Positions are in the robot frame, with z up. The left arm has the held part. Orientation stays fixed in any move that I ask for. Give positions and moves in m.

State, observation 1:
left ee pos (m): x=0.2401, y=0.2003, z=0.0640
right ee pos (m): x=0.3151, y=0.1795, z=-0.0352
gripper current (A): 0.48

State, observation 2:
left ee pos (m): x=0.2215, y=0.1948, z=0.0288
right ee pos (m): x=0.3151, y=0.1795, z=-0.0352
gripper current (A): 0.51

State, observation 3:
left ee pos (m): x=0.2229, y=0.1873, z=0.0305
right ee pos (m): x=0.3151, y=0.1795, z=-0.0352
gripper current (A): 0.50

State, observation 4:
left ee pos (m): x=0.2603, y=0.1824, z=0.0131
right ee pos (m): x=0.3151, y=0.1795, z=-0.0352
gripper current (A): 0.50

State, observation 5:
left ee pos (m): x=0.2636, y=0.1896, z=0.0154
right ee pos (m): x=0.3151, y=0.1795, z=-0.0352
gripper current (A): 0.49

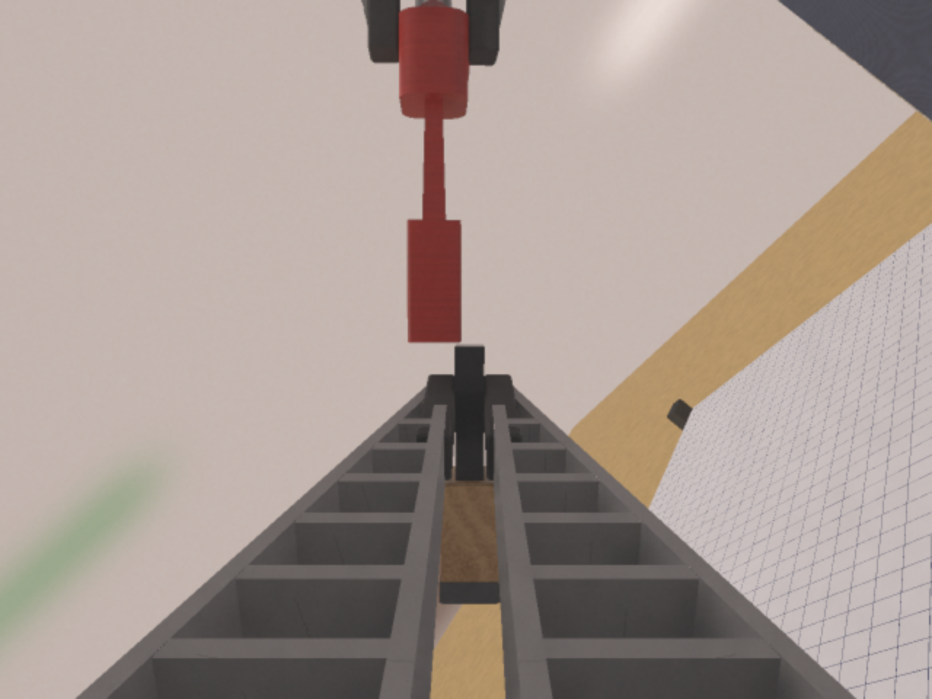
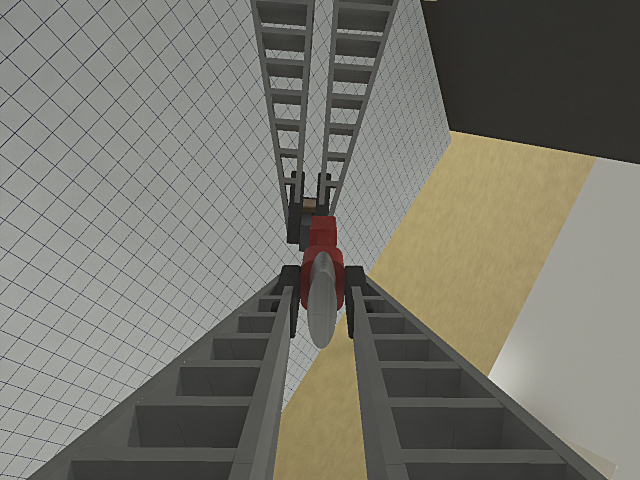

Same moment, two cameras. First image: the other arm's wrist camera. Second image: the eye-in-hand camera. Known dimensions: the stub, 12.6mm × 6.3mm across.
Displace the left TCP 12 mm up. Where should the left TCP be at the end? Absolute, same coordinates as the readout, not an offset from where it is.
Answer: x=0.2636, y=0.1896, z=0.0274
